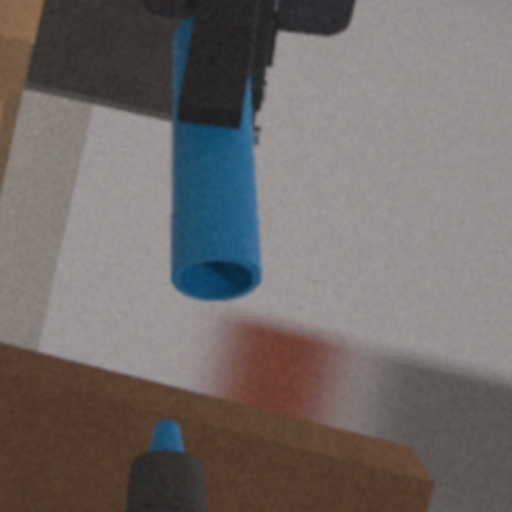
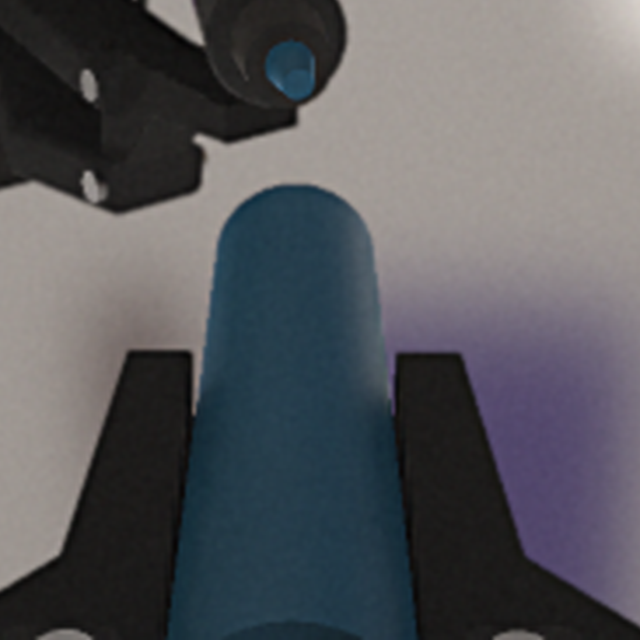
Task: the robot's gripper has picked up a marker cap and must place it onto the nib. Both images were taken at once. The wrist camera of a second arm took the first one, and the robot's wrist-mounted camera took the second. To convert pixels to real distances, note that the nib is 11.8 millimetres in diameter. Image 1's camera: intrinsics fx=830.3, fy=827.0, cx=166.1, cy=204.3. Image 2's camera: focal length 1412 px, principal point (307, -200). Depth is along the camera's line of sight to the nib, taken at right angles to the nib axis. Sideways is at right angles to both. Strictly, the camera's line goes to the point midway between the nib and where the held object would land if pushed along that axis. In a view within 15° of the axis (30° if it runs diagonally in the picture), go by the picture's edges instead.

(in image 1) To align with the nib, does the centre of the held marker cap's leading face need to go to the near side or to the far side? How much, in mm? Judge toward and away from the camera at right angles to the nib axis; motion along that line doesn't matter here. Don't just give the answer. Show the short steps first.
Image 1: leading end at (216, 280), nib at (166, 426)
Image 2: leading end at (295, 256), nib at (298, 84)
Let g be the gap along the axis, d the offset away from image 1's camera, and s the offset to the right in image 1
s ≈ 8.4 mm
In image 1 it looks 23.5 mm out along the axis: 0.87 g - 0.5 d + 0.02 s = 23.5
In image 2 it looks -7.1 mm across the axis (right is positive): 0.9 d - 0.44 s = -7.1
Solving: g = 24.6 mm, d = -3.8 mm
Final answer: 3.8 mm to the far side
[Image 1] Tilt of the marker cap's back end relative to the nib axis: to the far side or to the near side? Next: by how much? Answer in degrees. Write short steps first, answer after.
Leading end at (216, 280)
30 mm back along its center line: (212, 141)
If it were straight, that would be at (209, 158)
The difference has a component of 18.3 px to the near side
At about 3.96 px/mm, that's 18.3 / 3.96 = 4.6 mm
Its back end leans asin(4.6 / 30) = 9° that way, so its leading end points to the far side
Final answer: 9 deg to the near side
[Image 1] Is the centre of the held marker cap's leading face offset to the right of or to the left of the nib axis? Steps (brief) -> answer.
Leading end at (216, 280), nib at (166, 426)
Gap along the axis ≈ 24.7 mm
Pushed straight on, it lands at (223, 411)
Its miss has a component of 57.4 px right
Scale that way ≈ 6.84 px/mm
Offset = 57.4 / 6.84 = 8.4 mm
Final answer: Right
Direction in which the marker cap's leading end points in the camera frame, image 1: [-0.01, 0.81, -0.59]
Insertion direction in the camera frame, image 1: [0.00, 0.71, -0.70]
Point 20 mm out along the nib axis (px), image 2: (329, 153)
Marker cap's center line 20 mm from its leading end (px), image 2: (294, 373)
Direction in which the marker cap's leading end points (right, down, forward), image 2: [-0.01, -0.15, 0.99]
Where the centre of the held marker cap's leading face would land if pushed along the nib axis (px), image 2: (261, 156)
